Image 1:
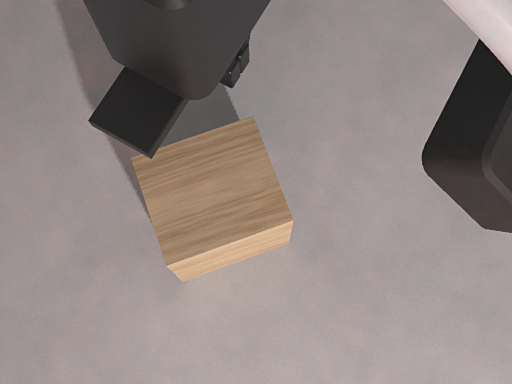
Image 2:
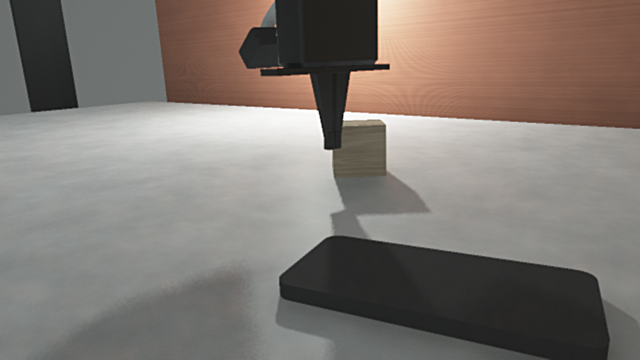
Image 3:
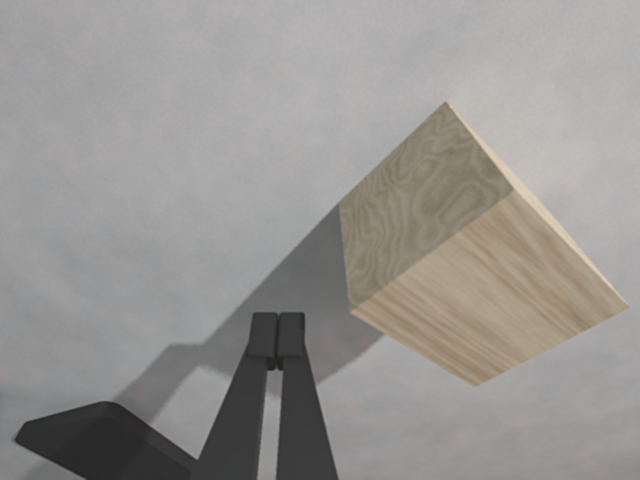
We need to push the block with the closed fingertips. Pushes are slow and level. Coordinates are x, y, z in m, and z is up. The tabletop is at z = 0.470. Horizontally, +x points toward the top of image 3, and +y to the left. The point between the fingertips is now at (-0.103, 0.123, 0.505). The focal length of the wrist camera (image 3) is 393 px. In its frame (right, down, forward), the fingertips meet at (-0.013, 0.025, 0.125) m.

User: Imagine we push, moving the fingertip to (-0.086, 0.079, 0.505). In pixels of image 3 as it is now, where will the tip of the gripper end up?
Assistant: (428, 278)

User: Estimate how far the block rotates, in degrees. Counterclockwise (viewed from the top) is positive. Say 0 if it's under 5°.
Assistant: 0

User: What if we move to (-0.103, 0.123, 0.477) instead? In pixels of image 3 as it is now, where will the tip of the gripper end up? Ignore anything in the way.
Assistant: (284, 260)

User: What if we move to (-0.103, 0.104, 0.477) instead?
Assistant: (336, 260)
